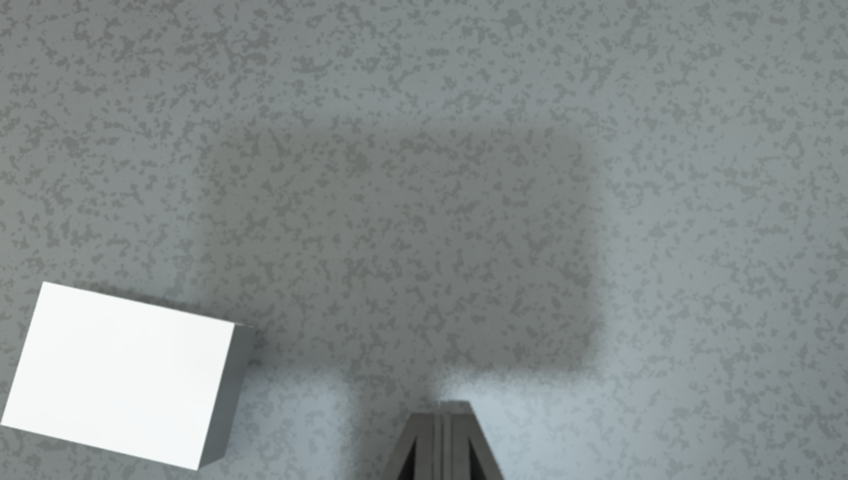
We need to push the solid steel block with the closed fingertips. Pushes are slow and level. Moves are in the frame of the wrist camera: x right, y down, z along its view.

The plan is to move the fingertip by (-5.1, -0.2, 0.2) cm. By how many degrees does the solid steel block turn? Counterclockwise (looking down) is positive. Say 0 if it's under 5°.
-23

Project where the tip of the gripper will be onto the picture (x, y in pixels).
(148, 427)

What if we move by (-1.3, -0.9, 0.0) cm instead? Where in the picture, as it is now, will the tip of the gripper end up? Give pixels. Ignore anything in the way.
(364, 390)

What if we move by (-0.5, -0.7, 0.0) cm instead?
(414, 403)
